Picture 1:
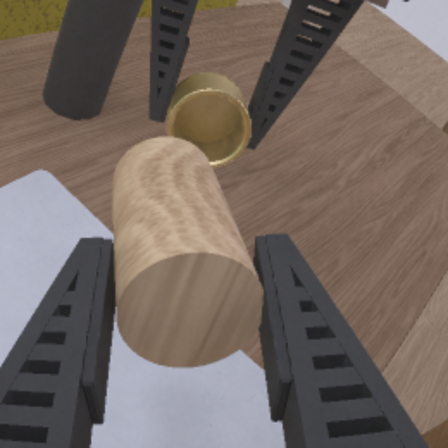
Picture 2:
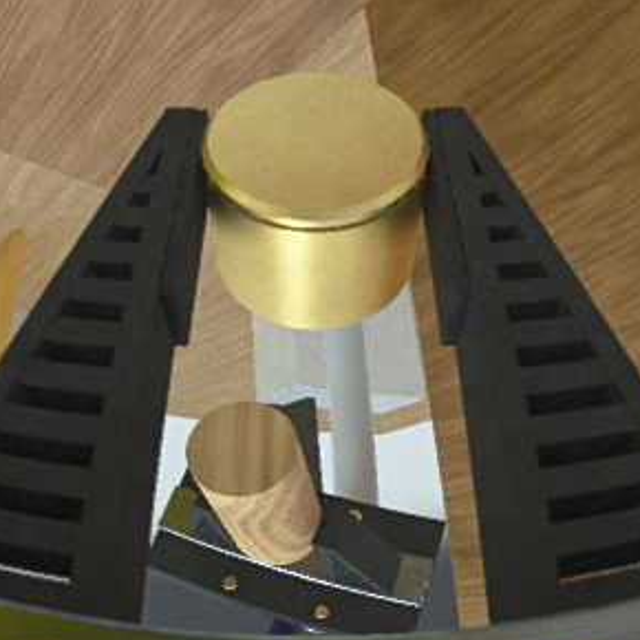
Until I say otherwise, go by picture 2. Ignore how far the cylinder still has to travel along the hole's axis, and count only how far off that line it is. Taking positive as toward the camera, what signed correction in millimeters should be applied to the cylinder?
-3.8 mm

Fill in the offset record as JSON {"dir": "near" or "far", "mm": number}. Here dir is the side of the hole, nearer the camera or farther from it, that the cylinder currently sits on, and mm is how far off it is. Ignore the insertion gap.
{"dir": "near", "mm": 3.8}

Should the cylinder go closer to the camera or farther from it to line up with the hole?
Farther

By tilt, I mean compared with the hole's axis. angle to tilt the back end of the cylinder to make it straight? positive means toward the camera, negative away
-4°

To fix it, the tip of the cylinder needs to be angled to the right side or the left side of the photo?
It needs to be angled to the right side.

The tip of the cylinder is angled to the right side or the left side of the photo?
It is angled to the left side.

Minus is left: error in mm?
-17.5 mm

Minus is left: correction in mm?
17.5 mm
